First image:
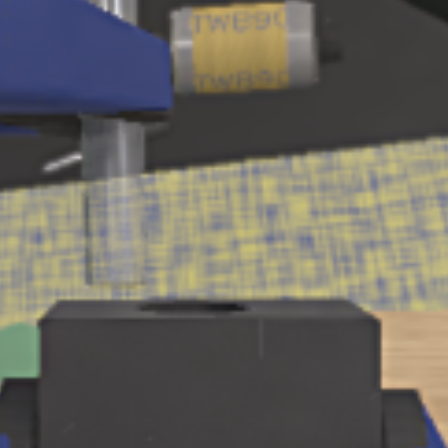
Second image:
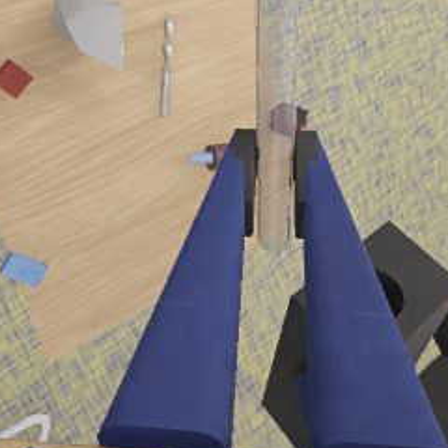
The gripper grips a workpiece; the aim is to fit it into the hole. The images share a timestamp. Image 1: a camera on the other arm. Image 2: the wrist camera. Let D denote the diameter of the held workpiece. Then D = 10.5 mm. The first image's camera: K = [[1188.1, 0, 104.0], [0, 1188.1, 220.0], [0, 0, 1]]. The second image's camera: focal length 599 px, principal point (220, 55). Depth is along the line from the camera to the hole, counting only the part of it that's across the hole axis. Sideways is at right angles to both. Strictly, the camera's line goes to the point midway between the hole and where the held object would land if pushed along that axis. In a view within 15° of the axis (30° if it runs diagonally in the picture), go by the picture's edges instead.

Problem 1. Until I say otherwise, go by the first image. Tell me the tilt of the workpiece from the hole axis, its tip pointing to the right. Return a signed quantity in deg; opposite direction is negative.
2

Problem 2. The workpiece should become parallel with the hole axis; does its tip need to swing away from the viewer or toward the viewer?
away

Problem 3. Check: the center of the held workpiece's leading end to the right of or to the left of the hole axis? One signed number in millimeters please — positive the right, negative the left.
-12

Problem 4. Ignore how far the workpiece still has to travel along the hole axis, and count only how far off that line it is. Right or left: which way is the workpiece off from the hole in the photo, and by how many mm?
Left, 12 mm

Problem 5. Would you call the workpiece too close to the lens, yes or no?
No

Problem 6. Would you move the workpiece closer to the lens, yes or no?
Yes

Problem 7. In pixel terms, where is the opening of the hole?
(192, 307)

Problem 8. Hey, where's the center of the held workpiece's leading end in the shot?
(116, 285)

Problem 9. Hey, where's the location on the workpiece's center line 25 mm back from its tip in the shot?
(111, 140)

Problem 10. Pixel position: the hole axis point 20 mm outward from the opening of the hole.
(191, 167)

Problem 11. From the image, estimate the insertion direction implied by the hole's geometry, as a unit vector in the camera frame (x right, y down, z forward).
[0.01, 1.00, 0.02]

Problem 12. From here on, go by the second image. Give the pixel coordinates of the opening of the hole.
(375, 293)

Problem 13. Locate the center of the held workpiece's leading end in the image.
(273, 238)

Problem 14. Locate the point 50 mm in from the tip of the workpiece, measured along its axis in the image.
(275, 113)

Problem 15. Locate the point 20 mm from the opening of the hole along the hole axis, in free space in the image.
(393, 254)

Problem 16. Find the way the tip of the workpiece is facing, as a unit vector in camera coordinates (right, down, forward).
[0.04, 0.83, 0.55]

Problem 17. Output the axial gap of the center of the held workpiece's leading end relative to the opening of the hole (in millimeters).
1 mm

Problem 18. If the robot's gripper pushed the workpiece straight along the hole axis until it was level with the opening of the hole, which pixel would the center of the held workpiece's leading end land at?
(273, 240)

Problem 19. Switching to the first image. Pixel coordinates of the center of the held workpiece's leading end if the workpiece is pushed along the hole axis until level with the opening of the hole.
(116, 290)
